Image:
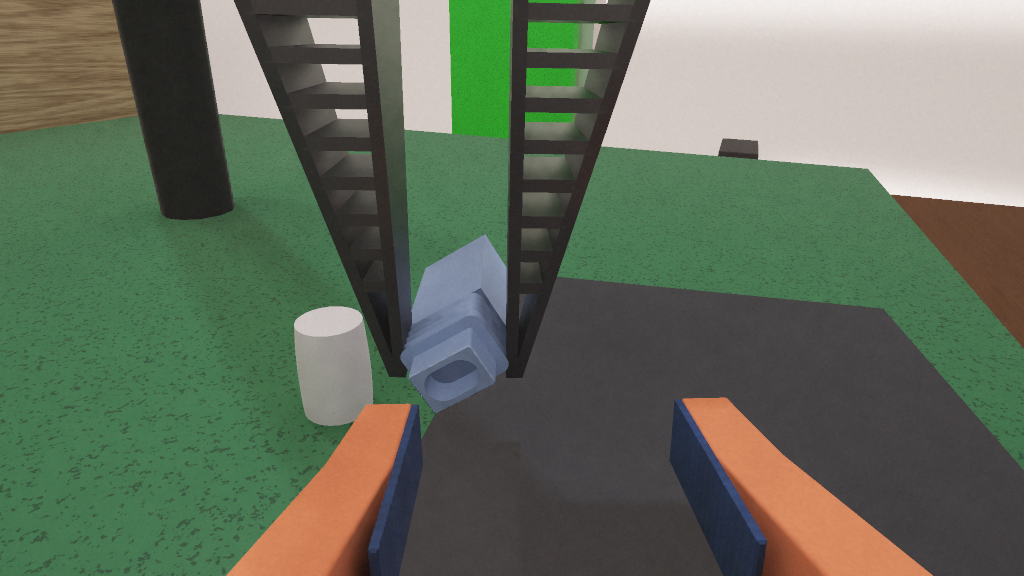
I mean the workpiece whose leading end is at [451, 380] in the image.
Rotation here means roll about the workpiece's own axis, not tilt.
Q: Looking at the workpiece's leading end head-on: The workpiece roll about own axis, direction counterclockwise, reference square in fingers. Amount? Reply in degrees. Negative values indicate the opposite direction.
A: +31
